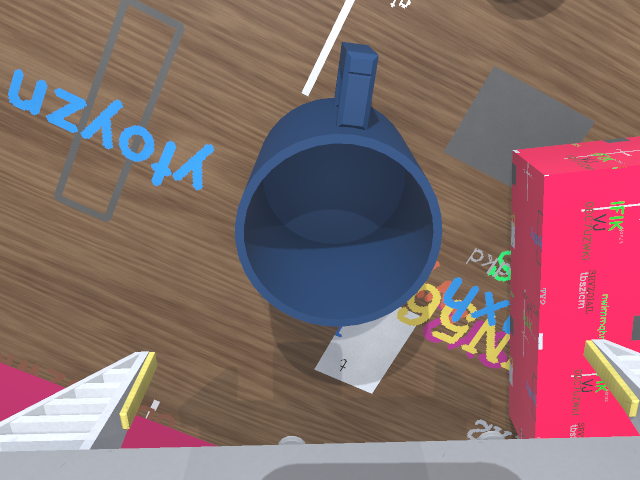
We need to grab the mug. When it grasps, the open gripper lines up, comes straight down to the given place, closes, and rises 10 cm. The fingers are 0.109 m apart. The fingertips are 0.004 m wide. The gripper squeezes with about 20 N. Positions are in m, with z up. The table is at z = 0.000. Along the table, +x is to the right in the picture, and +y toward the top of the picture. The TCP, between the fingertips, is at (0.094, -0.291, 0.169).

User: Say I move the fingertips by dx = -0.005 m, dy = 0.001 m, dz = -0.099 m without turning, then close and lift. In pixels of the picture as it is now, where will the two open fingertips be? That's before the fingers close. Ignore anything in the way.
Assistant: (206, 221) and (470, 213)

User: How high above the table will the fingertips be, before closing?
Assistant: 0.070 m

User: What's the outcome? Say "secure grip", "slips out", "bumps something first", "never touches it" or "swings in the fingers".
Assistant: secure grip

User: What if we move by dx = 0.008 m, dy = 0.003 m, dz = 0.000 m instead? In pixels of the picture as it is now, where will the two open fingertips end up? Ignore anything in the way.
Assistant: (187, 349) and (617, 338)

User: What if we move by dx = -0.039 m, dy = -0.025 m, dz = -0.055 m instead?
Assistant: (95, 330) and (397, 321)
